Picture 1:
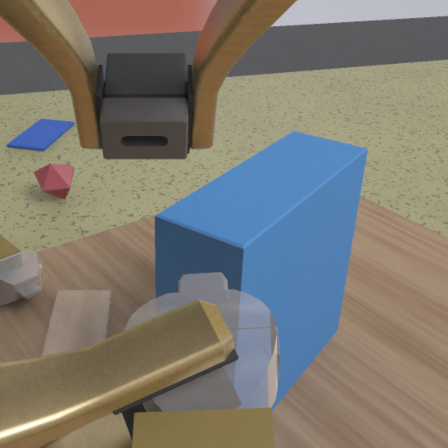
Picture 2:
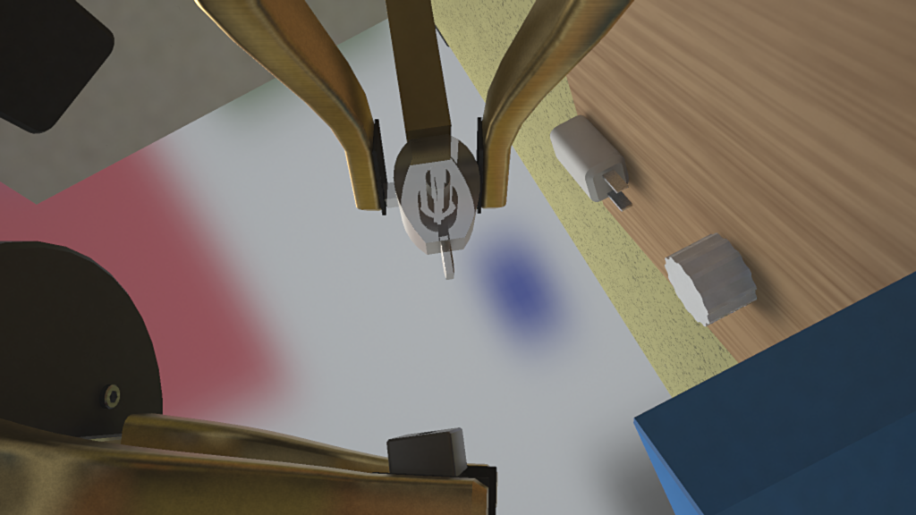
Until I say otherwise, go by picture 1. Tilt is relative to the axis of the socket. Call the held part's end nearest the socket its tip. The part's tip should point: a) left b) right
a
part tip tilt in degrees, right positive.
2
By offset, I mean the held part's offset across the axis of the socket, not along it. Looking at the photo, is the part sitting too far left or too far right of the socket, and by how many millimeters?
Too far right, 10.4 mm
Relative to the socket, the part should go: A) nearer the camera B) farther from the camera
A
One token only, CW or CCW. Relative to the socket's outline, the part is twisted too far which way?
CCW
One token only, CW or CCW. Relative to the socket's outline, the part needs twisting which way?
CW
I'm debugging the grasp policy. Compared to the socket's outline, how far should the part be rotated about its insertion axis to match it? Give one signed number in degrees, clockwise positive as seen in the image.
8°
